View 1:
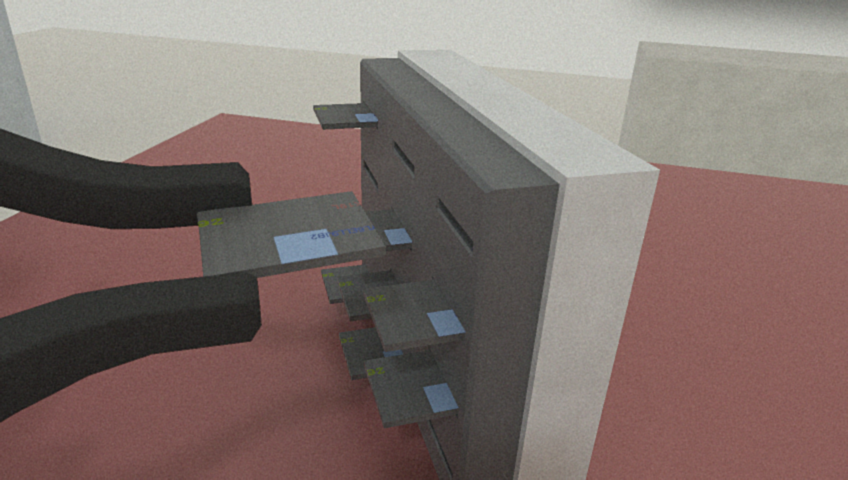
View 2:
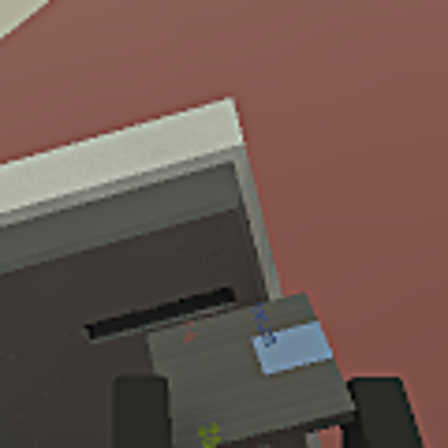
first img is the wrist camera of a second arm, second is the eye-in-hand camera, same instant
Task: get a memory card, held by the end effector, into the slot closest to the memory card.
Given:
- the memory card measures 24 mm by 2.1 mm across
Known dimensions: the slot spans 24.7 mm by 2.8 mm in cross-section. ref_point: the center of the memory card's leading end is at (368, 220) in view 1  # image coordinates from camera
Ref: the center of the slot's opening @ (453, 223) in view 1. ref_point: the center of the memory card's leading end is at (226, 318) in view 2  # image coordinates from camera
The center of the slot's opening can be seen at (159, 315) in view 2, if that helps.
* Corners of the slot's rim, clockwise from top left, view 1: (437, 197), (472, 243), (471, 254), (436, 207)
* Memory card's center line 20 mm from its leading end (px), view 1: (267, 236)
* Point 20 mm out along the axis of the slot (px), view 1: (369, 232)
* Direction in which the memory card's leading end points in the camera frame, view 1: [0.94, -0.16, 0.32]
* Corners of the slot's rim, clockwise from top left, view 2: (85, 327), (230, 288), (234, 303), (90, 341)
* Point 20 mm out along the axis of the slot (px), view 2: (165, 377)
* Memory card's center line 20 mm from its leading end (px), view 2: (249, 389)
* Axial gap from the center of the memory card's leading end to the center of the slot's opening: 22.9 mm
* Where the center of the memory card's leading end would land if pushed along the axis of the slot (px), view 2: (214, 250)
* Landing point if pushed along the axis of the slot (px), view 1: (473, 210)
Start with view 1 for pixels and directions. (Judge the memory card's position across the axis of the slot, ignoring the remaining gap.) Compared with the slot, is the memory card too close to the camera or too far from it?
Too close
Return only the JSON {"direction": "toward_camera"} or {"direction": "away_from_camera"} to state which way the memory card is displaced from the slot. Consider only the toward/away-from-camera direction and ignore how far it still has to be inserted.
{"direction": "toward_camera"}
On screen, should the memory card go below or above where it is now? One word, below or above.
below
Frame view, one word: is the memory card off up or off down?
up
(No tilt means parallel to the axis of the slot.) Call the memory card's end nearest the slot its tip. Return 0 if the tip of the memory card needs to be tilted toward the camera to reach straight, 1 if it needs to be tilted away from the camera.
0
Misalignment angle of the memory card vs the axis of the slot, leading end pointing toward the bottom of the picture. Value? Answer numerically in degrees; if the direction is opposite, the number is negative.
-3
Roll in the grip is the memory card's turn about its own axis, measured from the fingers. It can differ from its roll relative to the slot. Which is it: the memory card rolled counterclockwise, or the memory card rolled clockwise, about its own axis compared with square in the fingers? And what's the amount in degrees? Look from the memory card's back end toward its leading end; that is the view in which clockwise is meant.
14 deg counterclockwise
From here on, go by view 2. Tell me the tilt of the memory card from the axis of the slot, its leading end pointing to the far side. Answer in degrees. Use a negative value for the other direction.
-1
